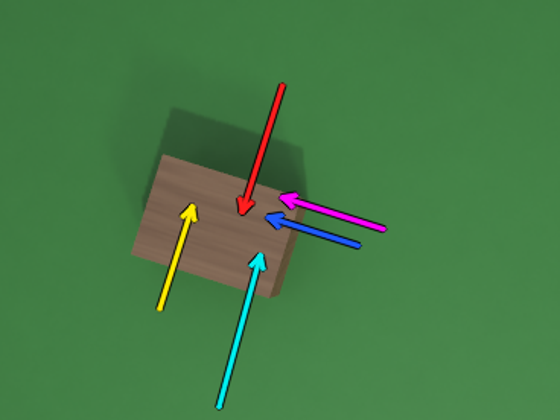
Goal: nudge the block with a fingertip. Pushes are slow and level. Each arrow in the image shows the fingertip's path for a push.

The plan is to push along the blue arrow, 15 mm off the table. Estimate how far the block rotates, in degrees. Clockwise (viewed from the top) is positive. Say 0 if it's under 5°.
-15

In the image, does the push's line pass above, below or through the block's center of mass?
Above it

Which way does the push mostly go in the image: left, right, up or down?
left

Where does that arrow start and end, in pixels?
From (358, 245) to (268, 217)
